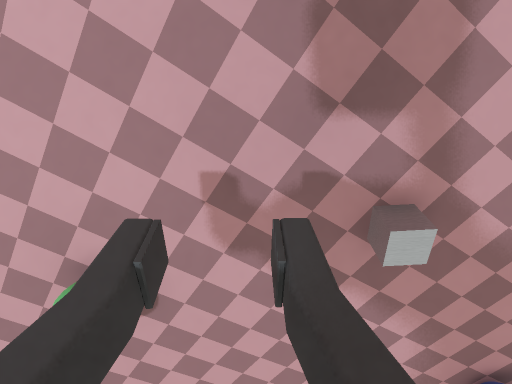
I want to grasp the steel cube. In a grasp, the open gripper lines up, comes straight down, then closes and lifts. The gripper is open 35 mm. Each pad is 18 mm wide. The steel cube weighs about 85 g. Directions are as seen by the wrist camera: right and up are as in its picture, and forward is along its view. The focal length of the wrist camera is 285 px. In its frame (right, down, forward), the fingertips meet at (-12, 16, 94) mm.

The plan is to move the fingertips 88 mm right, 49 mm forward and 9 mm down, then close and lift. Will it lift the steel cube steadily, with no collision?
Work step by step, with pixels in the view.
Open fingertips: (371, 241) and (440, 241)
Their height above the table: 18 mm
Way in: clear.
The fingers overlap it by 4 mm from their tips.
Width at the pads: 22 mm
Once gripped, the pads press on it head-on.
Weight: about 85 g
Center of mass: (398, 234), 1 mm horizontally from the middle of where it's gripped
The pads can hold that.
Answer: Yes.

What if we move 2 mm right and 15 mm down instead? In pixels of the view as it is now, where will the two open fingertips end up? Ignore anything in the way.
(172, 286) and (278, 285)

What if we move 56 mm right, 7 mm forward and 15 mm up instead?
(331, 196) and (429, 196)
